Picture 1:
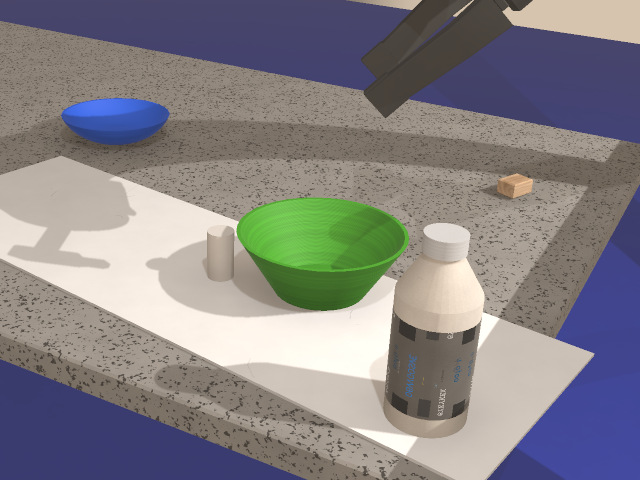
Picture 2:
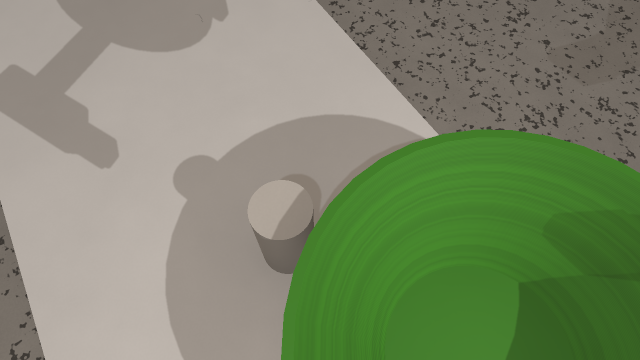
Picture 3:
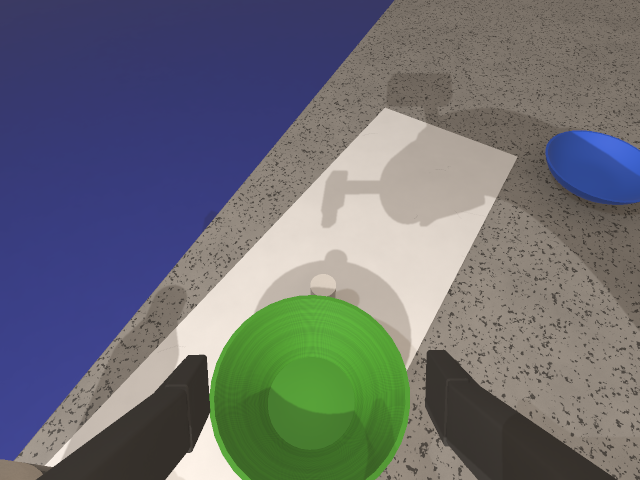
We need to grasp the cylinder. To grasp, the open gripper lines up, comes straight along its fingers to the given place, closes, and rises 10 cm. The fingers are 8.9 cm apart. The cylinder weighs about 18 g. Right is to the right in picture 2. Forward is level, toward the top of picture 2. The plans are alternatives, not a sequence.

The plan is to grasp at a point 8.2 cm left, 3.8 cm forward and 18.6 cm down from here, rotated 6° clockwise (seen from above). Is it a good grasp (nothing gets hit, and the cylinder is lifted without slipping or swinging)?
No.

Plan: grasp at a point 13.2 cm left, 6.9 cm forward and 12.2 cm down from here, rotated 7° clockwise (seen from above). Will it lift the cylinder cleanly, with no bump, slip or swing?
No.

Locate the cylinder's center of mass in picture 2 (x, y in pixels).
(285, 231)

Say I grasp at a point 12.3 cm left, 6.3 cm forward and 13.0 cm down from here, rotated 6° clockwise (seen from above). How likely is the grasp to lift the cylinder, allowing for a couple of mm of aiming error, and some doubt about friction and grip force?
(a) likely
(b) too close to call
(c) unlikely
b

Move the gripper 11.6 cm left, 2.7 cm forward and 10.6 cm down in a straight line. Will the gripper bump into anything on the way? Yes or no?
No
